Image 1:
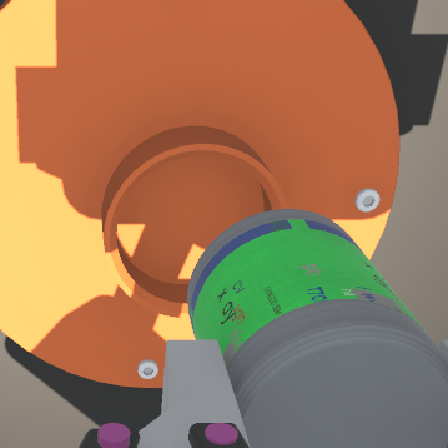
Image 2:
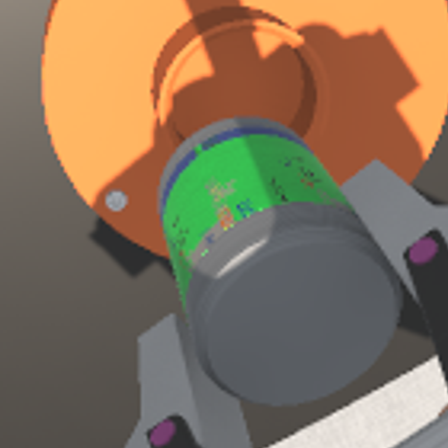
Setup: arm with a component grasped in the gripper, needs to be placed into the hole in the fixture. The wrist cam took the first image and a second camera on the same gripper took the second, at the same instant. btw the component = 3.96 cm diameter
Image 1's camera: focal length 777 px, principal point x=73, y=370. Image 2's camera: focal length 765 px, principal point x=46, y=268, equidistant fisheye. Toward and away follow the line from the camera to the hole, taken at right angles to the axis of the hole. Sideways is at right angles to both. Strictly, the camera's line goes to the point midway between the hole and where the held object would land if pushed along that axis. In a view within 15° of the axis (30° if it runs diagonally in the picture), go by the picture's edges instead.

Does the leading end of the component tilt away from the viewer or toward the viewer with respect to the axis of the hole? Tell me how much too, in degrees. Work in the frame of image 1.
0 degrees
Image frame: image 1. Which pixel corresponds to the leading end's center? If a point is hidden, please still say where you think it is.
x=273, y=289
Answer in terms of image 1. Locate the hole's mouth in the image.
x=195, y=236
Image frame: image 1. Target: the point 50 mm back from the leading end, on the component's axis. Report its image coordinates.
x=336, y=417
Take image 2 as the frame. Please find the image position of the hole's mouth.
x=246, y=106
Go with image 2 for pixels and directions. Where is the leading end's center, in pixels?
x=238, y=191
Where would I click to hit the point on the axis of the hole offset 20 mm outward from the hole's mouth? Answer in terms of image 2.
x=265, y=134
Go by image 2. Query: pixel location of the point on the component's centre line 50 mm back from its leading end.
x=296, y=313
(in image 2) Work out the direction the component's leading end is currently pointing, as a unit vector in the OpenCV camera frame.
[0.00, -0.53, 0.85]
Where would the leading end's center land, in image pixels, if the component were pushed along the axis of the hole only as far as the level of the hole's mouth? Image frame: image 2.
x=212, y=138
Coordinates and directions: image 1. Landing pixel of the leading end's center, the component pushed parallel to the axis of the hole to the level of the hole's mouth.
x=245, y=233
